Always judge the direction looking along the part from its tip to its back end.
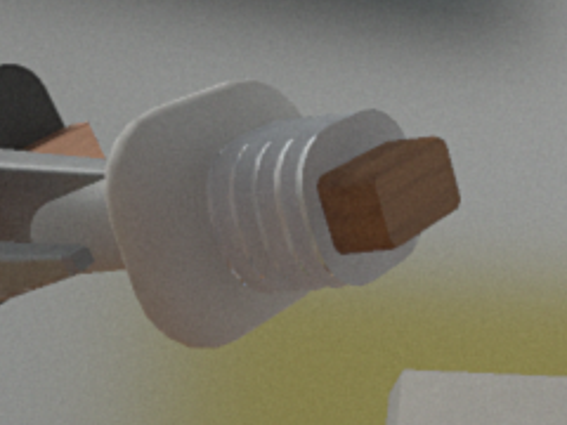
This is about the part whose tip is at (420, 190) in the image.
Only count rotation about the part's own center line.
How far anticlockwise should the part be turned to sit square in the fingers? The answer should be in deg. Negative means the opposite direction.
7
